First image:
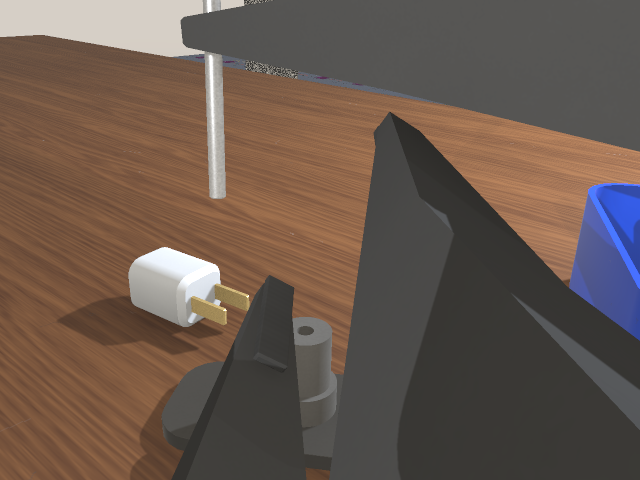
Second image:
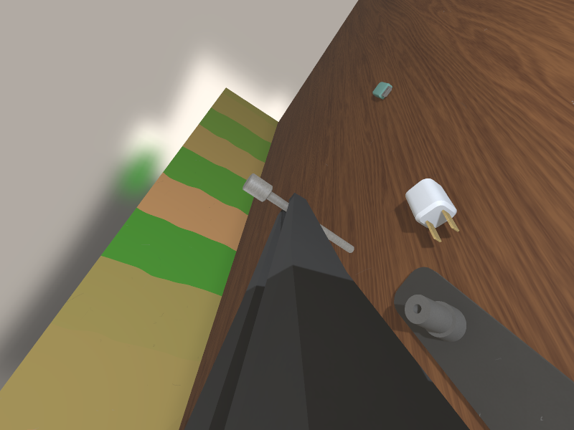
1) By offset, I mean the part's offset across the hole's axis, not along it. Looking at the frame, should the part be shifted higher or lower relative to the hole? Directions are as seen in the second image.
Lower
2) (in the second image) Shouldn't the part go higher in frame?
No
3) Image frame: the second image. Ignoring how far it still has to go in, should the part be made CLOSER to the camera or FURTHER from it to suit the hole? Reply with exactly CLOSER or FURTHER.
CLOSER
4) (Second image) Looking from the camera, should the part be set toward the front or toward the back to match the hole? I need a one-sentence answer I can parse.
It should be set toward the front.
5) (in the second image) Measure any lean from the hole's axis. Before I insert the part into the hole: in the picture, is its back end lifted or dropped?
Lifted
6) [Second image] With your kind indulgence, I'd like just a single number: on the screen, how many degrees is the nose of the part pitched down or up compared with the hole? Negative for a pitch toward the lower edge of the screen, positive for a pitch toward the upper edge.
-5°
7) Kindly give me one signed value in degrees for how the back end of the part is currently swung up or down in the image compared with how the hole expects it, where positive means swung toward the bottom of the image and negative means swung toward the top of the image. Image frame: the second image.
-5°
